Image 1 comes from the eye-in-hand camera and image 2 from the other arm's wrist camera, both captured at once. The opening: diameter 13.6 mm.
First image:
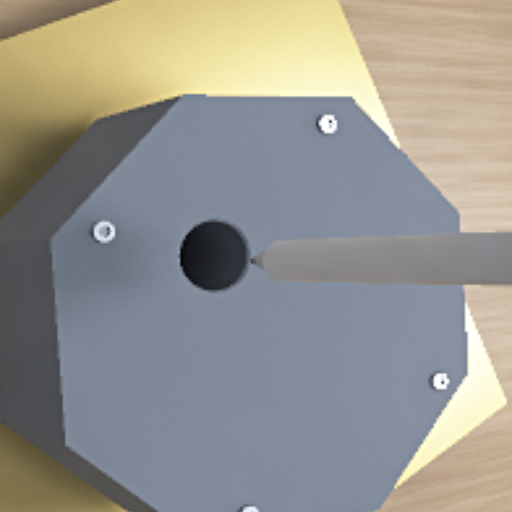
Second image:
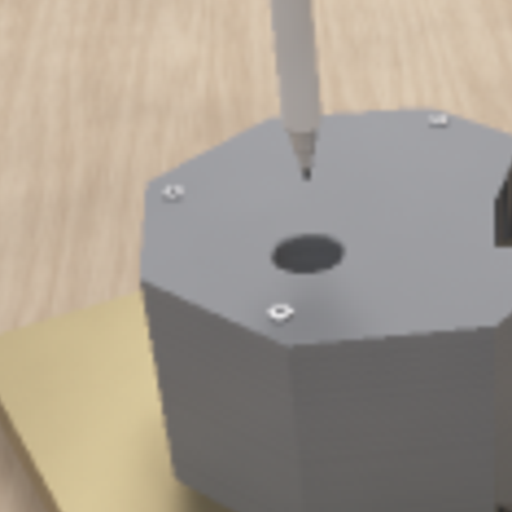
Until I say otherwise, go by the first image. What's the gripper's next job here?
It's lined up and straight, so guide it straight in.
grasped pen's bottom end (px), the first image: (252, 260)
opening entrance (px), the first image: (215, 255)
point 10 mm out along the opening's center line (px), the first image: (237, 255)
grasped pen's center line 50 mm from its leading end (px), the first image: (401, 259)
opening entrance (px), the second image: (308, 252)
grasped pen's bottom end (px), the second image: (307, 180)
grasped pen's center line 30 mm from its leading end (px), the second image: (293, 25)
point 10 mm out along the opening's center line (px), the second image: (303, 206)
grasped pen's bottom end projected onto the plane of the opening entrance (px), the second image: (313, 251)
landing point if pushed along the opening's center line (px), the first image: (217, 260)
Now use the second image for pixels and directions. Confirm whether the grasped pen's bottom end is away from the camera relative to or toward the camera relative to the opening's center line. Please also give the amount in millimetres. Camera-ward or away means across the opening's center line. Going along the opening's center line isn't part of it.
away, 0.4 mm
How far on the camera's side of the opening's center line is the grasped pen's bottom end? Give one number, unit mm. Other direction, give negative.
-0.4
